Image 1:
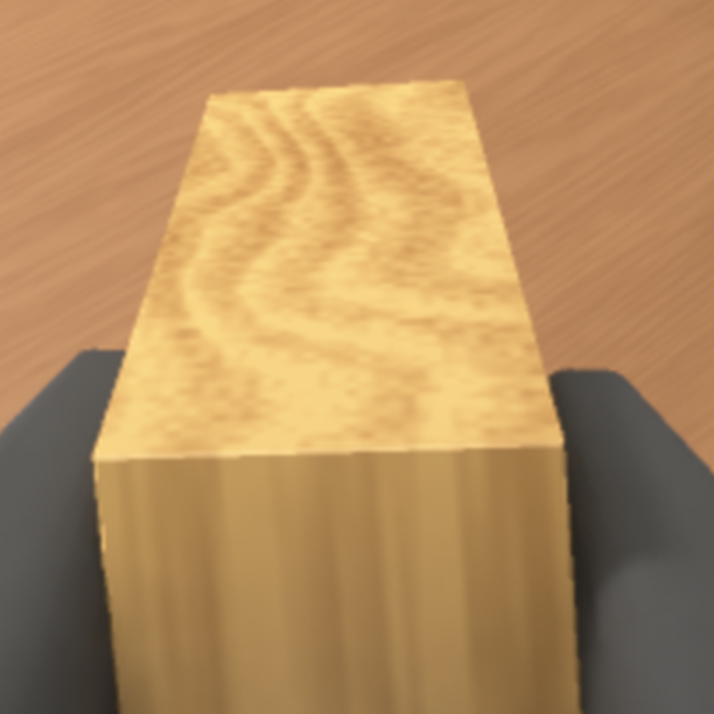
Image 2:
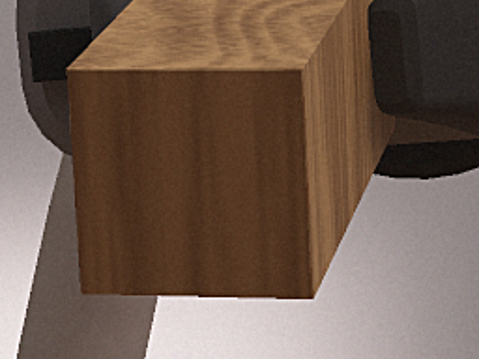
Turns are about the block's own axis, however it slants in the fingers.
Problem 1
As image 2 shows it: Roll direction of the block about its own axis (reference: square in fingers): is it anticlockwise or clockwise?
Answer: clockwise
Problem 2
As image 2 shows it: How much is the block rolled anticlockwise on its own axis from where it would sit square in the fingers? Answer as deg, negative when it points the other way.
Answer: -5
